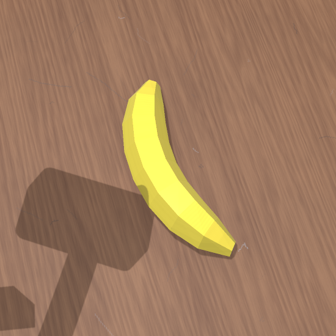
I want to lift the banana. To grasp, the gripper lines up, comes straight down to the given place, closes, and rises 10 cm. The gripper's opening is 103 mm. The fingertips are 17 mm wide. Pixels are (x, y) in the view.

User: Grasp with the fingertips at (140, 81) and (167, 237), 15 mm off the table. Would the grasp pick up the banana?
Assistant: No.
